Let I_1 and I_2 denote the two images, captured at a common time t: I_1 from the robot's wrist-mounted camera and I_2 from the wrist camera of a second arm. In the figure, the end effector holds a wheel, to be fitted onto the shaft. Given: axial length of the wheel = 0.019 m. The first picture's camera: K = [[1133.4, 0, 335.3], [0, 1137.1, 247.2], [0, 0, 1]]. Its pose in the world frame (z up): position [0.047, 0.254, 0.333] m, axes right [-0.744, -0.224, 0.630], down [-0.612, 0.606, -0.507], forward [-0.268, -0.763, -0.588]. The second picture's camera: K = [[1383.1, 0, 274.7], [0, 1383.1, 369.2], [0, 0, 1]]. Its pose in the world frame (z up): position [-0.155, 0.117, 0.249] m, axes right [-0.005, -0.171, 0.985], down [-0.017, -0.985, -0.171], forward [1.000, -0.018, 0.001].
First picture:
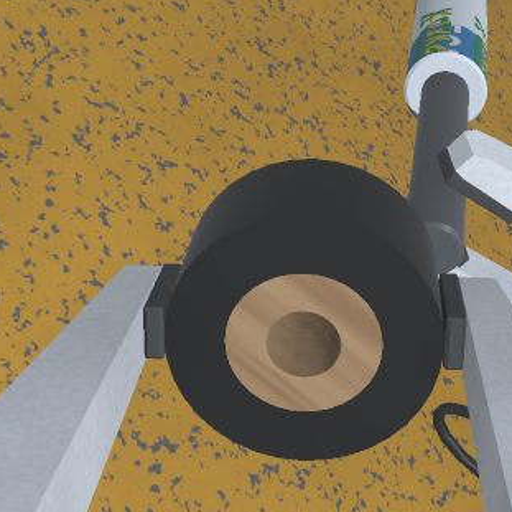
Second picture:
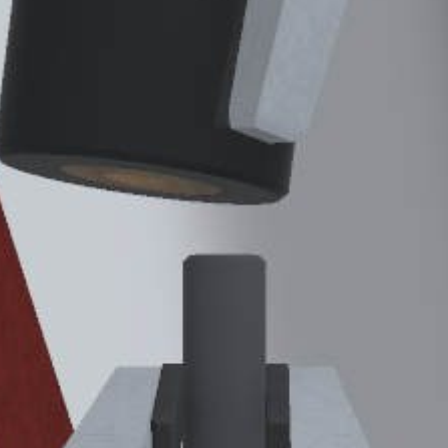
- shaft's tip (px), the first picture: (432, 251)
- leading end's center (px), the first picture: (312, 273)
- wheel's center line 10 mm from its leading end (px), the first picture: (307, 308)
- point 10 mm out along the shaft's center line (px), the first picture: (430, 289)
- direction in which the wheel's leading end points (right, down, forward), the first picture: [0.03, -0.42, 0.90]
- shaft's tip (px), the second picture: (224, 256)
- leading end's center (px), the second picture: (141, 181)
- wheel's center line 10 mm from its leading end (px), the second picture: (152, 95)
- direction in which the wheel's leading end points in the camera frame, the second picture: [-0.13, 0.99, 0.01]
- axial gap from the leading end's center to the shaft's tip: 9 mm
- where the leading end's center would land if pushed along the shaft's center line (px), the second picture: (141, 263)
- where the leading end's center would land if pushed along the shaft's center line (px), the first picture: (320, 238)
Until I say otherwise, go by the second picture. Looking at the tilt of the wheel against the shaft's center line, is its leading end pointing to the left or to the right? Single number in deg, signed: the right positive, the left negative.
-7
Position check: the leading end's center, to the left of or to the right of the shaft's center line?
left
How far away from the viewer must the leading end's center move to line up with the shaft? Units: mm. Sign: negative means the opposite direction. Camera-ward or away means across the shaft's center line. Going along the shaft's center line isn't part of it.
-13
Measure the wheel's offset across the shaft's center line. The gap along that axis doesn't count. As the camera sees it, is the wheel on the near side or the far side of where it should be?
the far side
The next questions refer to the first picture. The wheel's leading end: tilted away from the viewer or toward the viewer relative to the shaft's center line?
away
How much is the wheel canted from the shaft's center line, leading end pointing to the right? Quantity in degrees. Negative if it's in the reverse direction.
-4
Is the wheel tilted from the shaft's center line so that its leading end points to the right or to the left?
left
